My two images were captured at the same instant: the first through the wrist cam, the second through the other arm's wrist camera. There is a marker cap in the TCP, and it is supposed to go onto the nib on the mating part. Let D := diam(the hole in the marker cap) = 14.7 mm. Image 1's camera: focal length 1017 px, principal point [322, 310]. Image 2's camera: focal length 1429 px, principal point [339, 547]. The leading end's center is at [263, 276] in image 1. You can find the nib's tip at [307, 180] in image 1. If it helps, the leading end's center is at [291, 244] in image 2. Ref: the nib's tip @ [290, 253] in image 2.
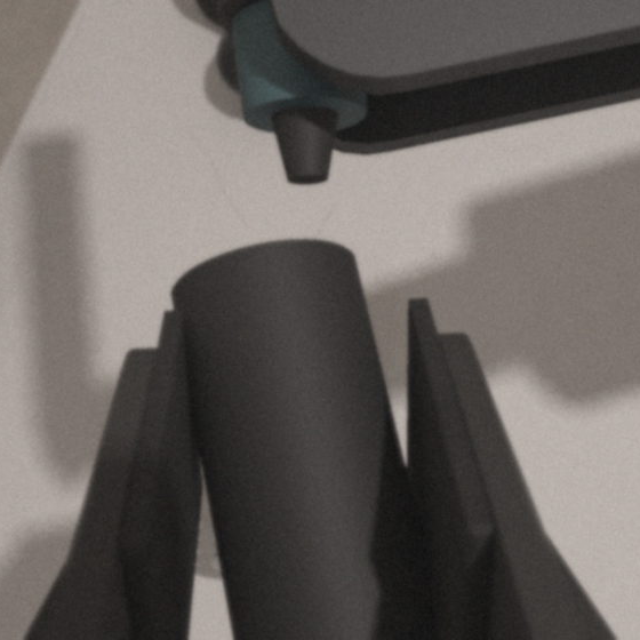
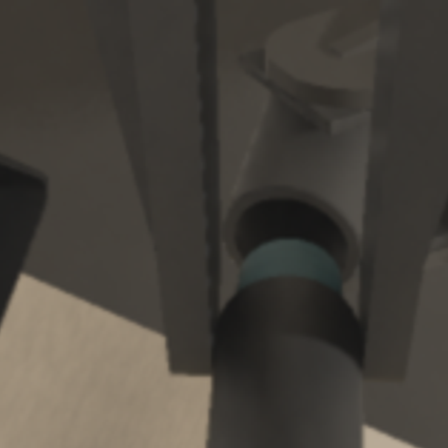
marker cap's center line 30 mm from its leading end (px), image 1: [330, 594]
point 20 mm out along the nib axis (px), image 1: [318, 386]
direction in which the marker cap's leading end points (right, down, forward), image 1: [-0.21, -0.93, 0.30]
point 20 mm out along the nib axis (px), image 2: [293, 166]
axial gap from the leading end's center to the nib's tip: 9.2 mm
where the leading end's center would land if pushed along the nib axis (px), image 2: [289, 286]
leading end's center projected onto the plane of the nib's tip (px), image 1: [259, 182]
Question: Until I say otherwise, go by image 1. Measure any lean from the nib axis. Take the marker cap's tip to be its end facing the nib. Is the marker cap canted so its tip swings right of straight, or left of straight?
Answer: Left
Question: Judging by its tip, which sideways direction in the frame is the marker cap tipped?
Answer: Left
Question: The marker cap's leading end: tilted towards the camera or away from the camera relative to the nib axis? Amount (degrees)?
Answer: away, 11°
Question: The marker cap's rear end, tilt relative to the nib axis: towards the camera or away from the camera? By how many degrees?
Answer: towards, 11°
